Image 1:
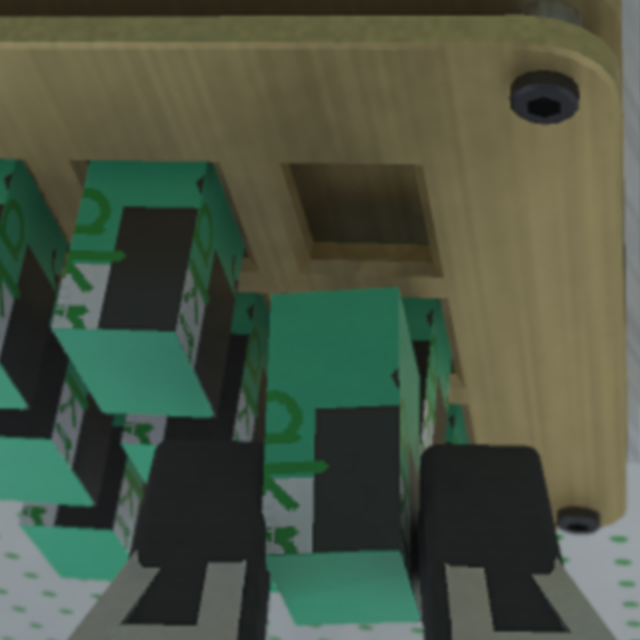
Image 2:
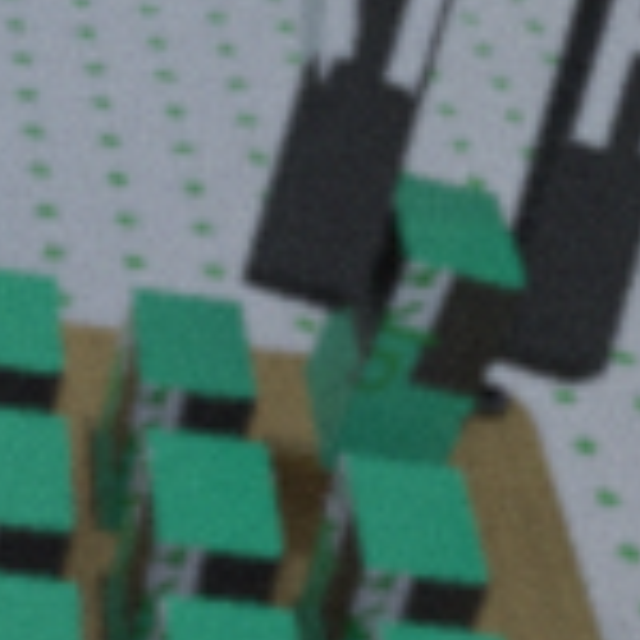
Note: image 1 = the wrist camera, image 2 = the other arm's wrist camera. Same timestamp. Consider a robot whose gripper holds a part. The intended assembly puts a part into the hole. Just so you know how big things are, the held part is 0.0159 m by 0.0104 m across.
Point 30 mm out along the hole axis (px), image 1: (316,554)
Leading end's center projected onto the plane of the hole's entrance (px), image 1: (359,236)
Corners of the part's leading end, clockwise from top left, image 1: (271,293), (398,286), (418,374), (301,380)
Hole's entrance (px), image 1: (357,222)
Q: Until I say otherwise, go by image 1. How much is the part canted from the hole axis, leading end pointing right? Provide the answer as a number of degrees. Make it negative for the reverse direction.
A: -6
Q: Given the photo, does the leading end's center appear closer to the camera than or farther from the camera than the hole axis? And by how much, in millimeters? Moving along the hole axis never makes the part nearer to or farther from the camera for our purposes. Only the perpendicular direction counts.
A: 2 mm farther
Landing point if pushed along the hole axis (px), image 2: (340,516)
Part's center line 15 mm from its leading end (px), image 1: (346,502)
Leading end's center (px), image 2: (366,431)
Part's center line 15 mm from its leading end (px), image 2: (425,295)
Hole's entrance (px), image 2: (339,501)
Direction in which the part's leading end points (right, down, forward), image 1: [0.02, -0.82, 0.57]
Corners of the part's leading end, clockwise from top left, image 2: (303,370), (409,394), (433,495), (321,470)
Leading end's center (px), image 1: (347,335)
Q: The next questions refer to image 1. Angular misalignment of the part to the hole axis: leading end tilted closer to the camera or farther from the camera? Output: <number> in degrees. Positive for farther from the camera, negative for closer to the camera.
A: 1
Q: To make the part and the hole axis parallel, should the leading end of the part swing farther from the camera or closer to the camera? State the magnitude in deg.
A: 1° closer
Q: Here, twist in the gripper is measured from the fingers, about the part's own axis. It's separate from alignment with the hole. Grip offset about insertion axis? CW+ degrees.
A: -8°
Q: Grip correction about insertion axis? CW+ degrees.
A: +8°
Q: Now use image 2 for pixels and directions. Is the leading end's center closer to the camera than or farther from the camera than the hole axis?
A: Closer
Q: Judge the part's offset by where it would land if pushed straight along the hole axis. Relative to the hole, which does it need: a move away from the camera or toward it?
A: away
